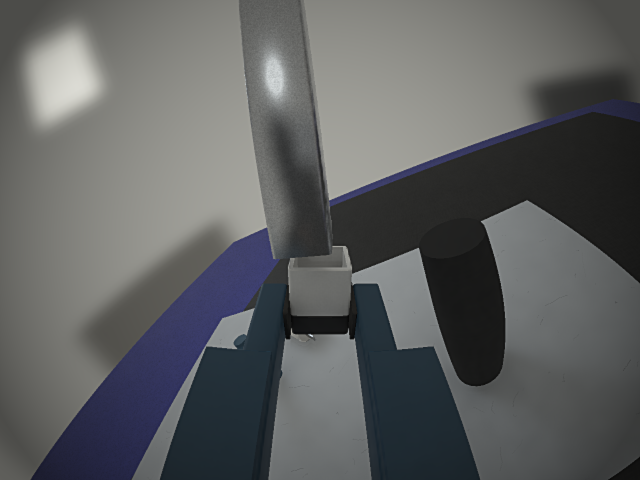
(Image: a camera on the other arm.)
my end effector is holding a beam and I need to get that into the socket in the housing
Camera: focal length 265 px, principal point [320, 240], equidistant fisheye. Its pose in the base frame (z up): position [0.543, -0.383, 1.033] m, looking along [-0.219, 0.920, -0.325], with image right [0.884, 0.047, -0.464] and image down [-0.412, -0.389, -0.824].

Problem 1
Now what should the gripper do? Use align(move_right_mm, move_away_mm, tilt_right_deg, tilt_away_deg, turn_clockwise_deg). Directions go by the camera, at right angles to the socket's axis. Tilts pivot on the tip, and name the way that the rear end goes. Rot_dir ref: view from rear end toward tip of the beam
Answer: align(5.7, 9.5, 7, 0, -4)

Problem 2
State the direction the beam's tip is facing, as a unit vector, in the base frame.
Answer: [-0.36, -0.04, -0.93]

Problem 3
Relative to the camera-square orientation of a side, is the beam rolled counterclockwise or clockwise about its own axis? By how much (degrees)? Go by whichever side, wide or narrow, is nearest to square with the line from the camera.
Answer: 9.6 degrees clockwise

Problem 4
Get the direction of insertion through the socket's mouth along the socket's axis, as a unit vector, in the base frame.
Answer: [-0.46, -0.04, -0.89]

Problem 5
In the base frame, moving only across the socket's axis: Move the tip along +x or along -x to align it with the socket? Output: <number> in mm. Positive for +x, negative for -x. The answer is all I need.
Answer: 4.2

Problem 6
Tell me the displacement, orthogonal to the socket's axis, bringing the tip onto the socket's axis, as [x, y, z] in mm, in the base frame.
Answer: [4.2, 9.9, -2.7]
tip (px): [305, 245]
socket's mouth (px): [319, 256]
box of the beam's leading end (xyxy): [272, 234, 332, 259]
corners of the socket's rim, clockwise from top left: [297, 247], [342, 247], [347, 267], [292, 267]
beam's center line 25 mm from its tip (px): [295, 177]
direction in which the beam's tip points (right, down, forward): [0.12, 0.93, 0.34]
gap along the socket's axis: 8.5 mm
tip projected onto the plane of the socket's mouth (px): [305, 266]
